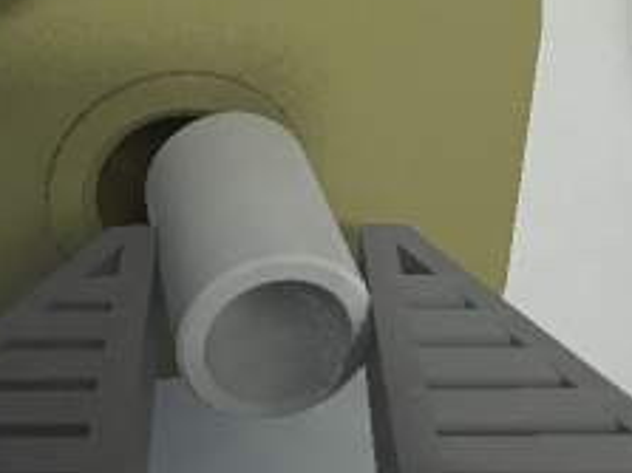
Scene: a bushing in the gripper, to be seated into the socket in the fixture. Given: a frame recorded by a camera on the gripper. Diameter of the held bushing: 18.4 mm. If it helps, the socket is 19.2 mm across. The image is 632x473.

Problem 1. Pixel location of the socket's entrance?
[182, 199]
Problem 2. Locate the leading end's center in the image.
[227, 185]
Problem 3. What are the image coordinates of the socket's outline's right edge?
[265, 178]
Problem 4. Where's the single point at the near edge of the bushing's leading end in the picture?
[212, 115]
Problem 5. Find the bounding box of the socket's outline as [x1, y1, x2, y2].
[96, 122, 266, 273]
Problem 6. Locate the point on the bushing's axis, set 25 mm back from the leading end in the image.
[276, 336]
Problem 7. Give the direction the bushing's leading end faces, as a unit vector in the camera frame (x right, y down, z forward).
[-0.18, -0.36, 0.92]
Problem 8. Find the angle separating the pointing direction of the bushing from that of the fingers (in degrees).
12°
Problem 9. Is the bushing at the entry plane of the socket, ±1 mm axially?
Yes
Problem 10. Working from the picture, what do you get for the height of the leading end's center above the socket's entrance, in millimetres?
0.8 mm
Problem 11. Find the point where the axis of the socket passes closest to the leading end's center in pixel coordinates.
[182, 203]
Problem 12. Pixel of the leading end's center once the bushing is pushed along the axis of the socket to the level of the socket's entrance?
[226, 182]
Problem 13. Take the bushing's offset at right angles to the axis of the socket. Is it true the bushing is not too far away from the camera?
Yes
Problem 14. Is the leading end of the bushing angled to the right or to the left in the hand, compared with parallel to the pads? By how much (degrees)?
Left, 11°
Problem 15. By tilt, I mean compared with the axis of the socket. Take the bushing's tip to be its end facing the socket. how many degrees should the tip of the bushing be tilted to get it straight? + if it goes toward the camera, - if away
-3°
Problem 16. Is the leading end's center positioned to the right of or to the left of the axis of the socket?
Right
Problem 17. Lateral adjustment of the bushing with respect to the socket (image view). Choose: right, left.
Left
